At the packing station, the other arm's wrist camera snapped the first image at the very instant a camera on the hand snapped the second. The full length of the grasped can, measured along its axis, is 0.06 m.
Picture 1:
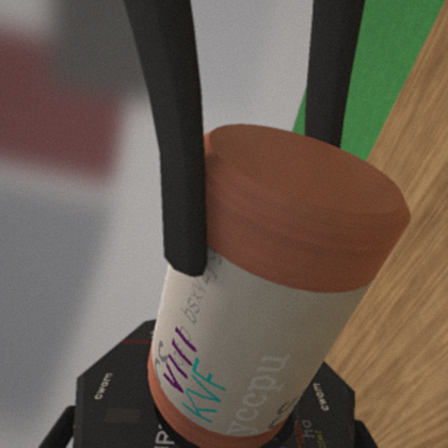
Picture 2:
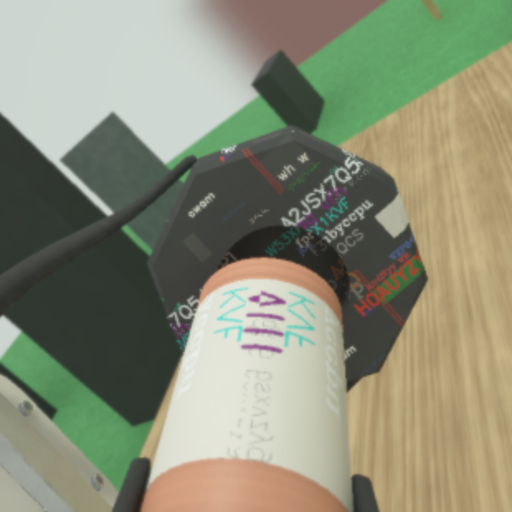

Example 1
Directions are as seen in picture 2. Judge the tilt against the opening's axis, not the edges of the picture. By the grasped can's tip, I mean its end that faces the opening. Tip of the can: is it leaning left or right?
Right.
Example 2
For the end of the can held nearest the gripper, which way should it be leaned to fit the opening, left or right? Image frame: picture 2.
right
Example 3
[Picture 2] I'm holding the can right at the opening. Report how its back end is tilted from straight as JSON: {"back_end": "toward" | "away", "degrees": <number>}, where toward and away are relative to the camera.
{"back_end": "away", "degrees": 21}
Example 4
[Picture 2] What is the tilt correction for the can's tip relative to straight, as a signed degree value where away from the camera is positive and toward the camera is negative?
+21°
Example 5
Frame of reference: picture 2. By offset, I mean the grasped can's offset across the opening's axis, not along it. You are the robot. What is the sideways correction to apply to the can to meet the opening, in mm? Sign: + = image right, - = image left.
+3.3 mm
